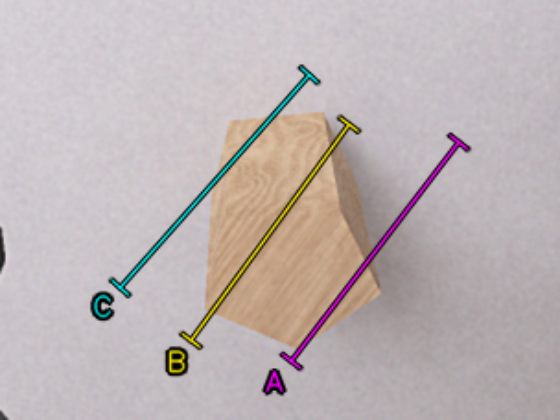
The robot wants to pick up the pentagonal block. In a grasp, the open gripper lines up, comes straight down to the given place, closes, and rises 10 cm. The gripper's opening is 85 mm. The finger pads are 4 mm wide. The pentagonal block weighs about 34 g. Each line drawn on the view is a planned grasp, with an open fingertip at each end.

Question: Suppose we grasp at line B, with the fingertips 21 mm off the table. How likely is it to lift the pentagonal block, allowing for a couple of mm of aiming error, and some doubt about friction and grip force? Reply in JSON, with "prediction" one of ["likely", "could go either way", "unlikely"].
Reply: {"prediction": "likely"}
